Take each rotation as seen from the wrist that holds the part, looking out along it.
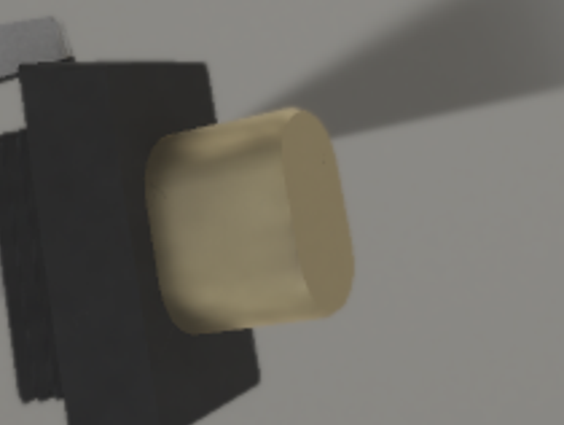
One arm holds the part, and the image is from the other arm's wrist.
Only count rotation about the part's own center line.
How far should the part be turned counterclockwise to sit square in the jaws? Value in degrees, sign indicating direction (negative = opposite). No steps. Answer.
-10
